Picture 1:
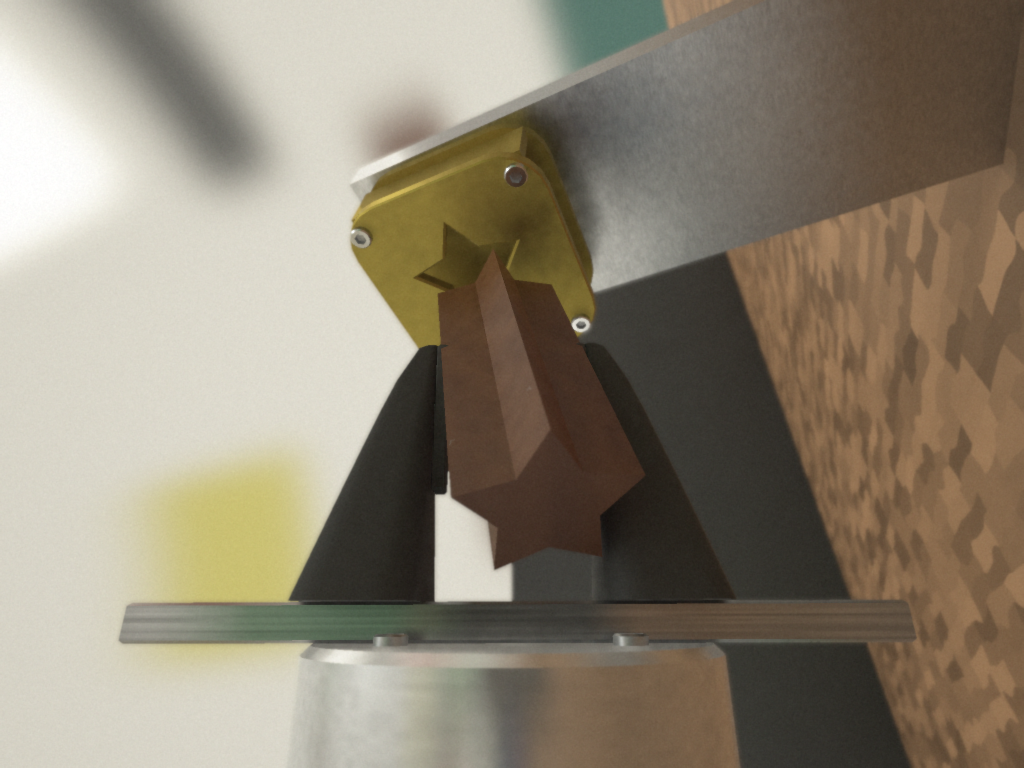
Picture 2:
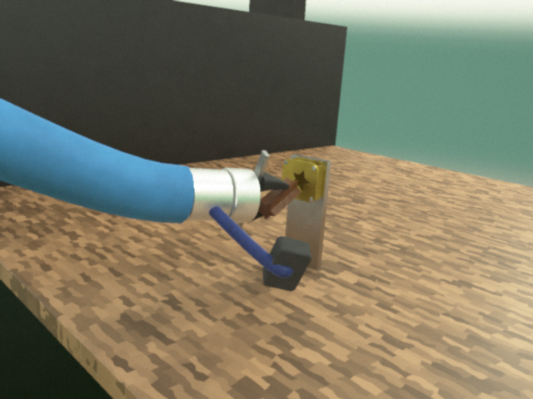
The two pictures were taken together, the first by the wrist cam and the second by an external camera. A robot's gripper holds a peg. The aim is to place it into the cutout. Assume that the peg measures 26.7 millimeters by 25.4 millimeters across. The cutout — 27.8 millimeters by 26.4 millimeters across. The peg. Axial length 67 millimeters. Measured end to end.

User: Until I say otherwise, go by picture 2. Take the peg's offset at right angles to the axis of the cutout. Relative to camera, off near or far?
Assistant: Far
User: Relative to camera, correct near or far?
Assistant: Near
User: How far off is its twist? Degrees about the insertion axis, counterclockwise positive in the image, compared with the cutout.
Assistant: -23
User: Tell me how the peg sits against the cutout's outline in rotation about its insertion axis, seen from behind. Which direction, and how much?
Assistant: Clockwise, 23 degrees
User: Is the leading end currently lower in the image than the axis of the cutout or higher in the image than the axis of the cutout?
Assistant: lower
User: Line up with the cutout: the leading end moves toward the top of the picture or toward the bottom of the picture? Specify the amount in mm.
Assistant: up, 4.3 mm
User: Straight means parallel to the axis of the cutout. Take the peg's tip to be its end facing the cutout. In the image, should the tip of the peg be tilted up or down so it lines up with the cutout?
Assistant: down
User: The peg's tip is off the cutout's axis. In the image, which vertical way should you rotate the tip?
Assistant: Down
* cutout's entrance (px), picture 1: (473, 275)
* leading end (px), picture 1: (495, 305)
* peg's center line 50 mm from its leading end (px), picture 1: (529, 435)
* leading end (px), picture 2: (292, 186)
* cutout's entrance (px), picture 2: (299, 180)
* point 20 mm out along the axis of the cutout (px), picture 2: (291, 183)
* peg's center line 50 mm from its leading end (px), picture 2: (272, 204)
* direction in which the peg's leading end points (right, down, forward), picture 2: [0.52, -0.45, 0.73]
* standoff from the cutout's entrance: 12.5 mm
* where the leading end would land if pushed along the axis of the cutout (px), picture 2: (297, 184)
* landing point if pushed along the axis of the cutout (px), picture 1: (500, 276)
